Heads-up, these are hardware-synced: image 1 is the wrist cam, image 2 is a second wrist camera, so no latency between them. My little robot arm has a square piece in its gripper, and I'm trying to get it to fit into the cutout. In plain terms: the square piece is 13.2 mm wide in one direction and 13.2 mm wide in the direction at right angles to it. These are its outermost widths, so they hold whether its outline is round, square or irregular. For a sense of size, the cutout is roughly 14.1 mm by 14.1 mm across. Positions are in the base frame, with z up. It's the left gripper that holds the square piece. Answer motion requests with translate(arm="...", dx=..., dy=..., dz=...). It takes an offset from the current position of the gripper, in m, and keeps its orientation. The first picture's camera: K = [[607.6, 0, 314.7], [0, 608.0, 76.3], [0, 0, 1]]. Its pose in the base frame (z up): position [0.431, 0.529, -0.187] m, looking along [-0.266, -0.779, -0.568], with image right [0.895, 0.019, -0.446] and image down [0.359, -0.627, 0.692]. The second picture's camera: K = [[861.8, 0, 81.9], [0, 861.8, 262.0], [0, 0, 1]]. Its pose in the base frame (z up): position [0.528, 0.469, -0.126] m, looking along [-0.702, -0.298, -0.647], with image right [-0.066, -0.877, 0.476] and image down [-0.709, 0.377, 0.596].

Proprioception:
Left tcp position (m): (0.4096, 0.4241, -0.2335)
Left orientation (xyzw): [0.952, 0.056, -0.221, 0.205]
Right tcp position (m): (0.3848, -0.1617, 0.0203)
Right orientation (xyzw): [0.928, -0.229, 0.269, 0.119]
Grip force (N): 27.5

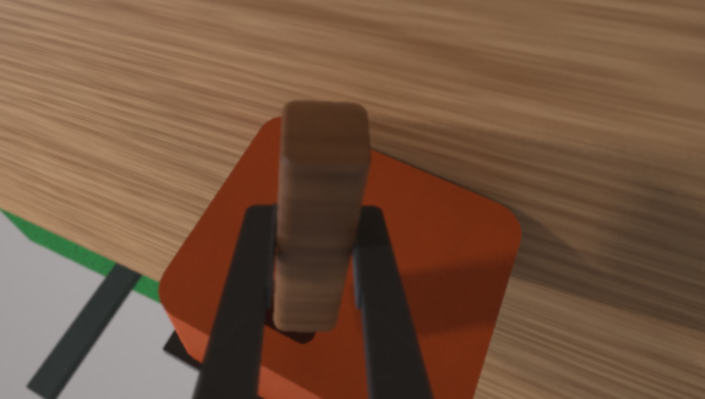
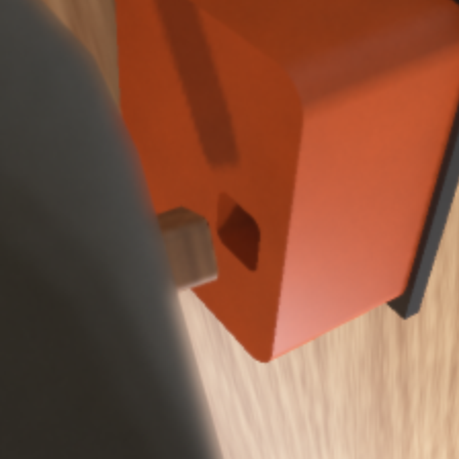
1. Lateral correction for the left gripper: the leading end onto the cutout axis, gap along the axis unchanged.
translate(arm="left", dx=-0.0033, dy=0.0000, dz=-0.0012)
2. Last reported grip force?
27.5 N
